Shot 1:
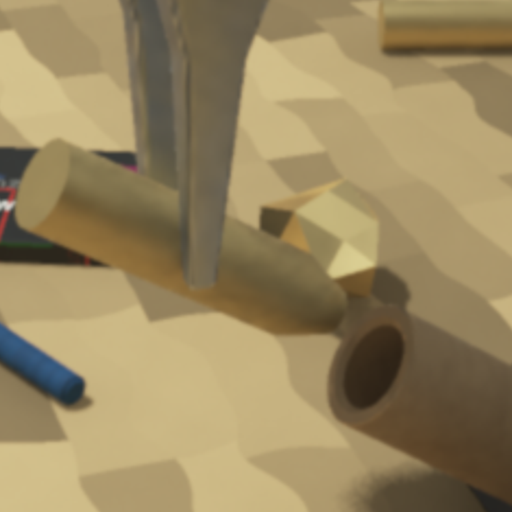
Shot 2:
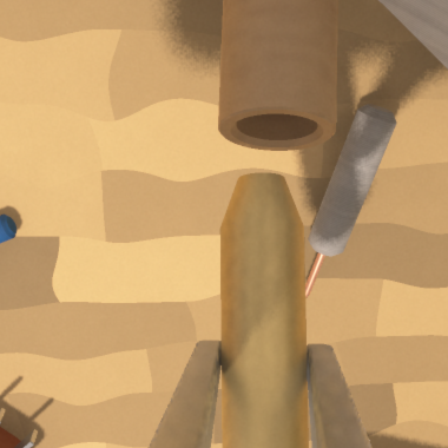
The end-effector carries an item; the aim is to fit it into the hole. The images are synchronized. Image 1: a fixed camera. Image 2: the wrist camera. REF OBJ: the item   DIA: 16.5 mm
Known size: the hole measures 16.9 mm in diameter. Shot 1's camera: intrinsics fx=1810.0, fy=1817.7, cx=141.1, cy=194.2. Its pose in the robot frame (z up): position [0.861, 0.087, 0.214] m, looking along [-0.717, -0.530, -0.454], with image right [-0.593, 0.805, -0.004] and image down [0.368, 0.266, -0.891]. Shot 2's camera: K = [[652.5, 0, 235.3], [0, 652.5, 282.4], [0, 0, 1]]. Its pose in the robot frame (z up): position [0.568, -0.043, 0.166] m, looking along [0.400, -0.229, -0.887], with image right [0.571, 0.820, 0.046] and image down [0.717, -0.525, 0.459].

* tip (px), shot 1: (330,311)
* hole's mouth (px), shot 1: (368,364)
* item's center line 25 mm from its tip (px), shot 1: (225,264)
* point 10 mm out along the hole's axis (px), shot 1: (328,344)
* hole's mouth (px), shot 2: (276,131)
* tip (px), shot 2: (261,178)
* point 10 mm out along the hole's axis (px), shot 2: (275,178)
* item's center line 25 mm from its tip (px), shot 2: (263,305)
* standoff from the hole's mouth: 11.6 mm
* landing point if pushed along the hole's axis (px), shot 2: (263,122)
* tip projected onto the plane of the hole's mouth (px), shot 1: (376,335)
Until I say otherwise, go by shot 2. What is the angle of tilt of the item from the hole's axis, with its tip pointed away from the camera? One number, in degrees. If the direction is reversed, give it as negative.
-2
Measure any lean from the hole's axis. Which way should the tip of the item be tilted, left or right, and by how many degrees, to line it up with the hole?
Right, 3 degrees
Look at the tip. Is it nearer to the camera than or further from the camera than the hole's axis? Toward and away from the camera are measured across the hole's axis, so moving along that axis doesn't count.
nearer
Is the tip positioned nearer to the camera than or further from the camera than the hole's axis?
nearer
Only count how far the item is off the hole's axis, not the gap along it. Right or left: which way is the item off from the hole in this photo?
It's off to the left.
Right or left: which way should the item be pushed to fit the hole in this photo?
It should be pushed to the right.
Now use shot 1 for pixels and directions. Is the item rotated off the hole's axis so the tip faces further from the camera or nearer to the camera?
further
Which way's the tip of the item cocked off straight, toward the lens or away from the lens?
Away
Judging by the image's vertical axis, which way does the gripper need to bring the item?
Down
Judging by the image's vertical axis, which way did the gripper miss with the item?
Up
